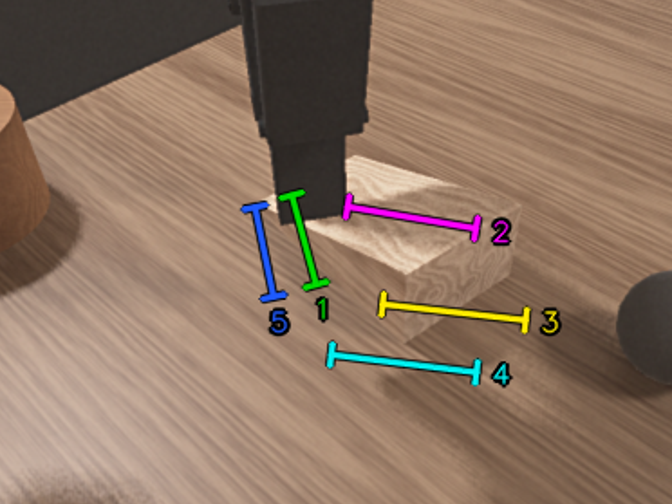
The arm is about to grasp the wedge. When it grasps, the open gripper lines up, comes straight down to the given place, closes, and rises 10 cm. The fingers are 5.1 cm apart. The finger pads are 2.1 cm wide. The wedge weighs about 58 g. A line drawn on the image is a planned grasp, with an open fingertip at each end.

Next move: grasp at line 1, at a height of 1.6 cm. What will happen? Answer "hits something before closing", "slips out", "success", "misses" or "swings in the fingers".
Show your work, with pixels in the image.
Open fingertips: (291, 195) and (316, 284)
Way in: clear.
The fingers overlap it by 0.6 cm from their tips.
They meet a corner or a slope.
That's too steep for friction to hold.
Answer: slips out
